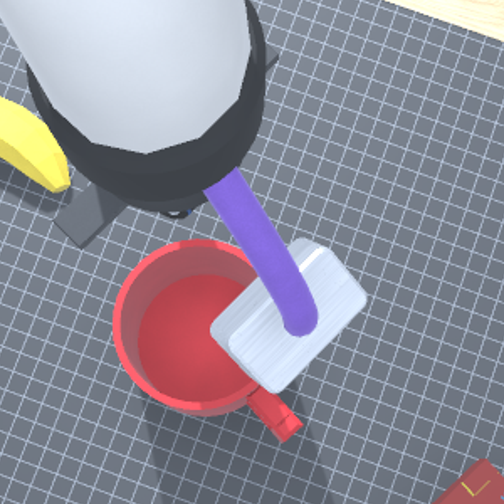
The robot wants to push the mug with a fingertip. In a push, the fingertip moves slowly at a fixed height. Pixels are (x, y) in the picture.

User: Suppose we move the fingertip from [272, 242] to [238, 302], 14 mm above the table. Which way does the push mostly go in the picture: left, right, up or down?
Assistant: down

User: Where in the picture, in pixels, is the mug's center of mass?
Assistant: [210, 343]

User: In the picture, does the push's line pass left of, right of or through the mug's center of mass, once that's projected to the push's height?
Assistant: Through it

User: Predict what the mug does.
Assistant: It slides along with almost no turn.
